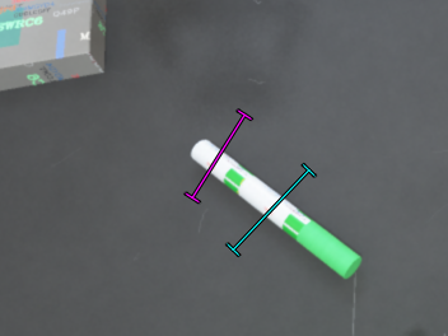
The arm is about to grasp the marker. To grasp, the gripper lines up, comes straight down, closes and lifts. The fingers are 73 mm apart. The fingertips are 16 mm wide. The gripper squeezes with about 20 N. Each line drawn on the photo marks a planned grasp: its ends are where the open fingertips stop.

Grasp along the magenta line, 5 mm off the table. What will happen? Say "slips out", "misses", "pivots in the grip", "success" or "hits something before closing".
success
